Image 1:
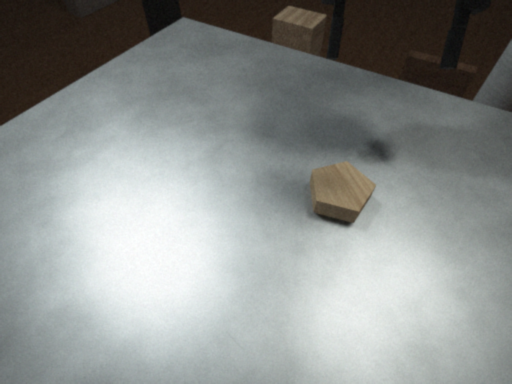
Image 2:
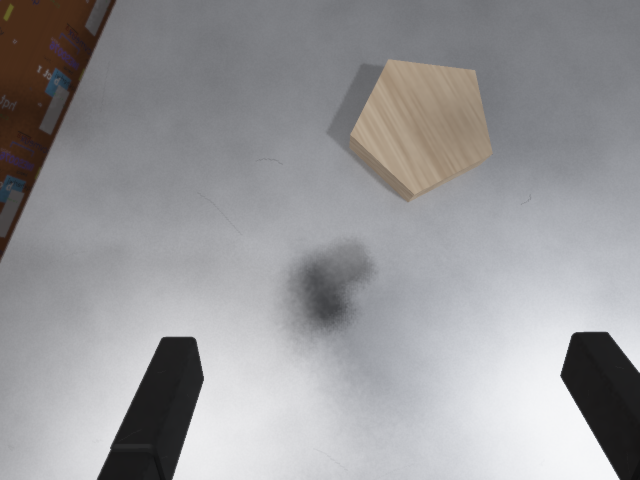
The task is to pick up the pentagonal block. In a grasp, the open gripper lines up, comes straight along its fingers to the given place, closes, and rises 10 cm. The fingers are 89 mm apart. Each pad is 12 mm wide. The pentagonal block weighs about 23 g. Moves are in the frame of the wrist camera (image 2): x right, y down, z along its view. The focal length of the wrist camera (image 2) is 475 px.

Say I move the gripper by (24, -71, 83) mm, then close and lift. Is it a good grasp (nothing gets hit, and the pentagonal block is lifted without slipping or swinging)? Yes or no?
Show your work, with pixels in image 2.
Open fingertips: (307, 141) and (520, 135)
Their height above the table: 12 mm
Way in: clear.
The fingers overlap it by 11 mm from their tips.
Width at the pads: 56 mm
Once gripped, the pads press on it head-on.
Weight: about 23 g
Center of mass: (420, 129)
The pads can hold that.
Answer: Yes

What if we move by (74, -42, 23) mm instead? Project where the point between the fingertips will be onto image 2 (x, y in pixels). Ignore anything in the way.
(622, 194)

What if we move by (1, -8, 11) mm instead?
(378, 315)

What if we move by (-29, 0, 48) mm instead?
(278, 322)

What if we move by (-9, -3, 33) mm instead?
(337, 320)

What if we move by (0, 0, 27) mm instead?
(369, 334)

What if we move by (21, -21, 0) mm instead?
(467, 269)

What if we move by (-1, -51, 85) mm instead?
(353, 187)

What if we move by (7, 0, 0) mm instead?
(408, 356)
